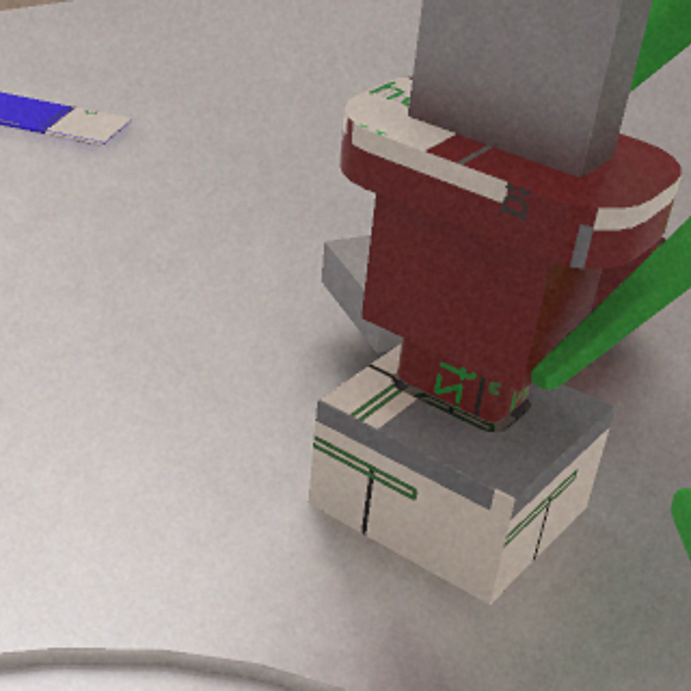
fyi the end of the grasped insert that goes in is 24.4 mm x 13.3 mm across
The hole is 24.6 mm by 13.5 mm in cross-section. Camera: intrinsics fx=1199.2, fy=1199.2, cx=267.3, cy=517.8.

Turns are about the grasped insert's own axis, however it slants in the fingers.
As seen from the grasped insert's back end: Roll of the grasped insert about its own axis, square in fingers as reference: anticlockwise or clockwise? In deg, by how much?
anticlockwise, 10 deg

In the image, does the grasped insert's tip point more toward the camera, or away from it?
away
